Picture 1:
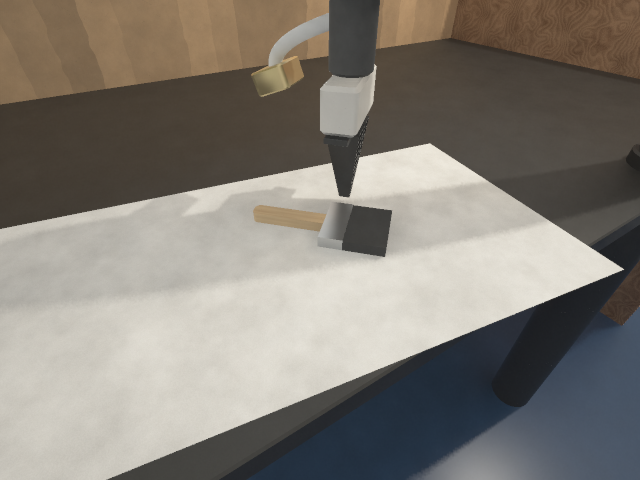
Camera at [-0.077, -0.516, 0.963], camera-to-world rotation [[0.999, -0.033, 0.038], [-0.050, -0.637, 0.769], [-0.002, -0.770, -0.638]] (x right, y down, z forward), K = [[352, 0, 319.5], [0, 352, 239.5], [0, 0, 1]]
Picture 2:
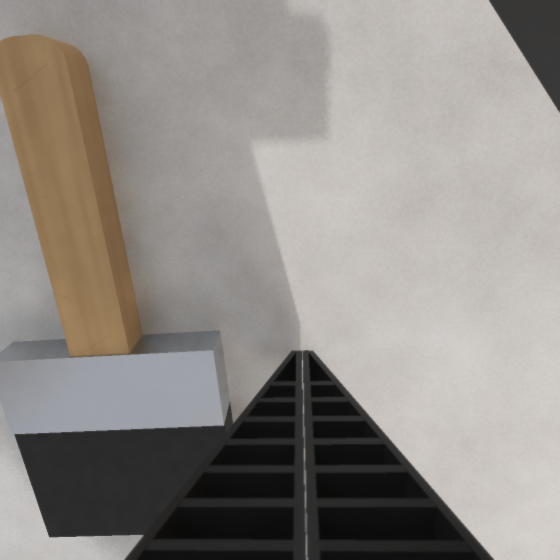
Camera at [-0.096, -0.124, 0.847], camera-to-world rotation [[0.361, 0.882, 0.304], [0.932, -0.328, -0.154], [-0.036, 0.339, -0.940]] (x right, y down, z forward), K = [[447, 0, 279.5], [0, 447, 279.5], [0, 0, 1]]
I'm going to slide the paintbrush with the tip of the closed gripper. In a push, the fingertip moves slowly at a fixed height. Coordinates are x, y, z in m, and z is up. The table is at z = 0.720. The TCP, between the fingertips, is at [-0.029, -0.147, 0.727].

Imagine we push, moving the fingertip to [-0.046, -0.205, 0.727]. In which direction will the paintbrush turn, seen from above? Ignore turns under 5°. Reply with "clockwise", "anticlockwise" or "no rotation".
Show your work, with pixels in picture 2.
The push goes from [302, 369] to [109, 378].
In picture 2, it goes mostly left.
The center of mass is at [115, 378].
The push's line passes through the center of mass.
Pushing left, through the center of mass, slides it with almost no turn.
Answer: no rotation
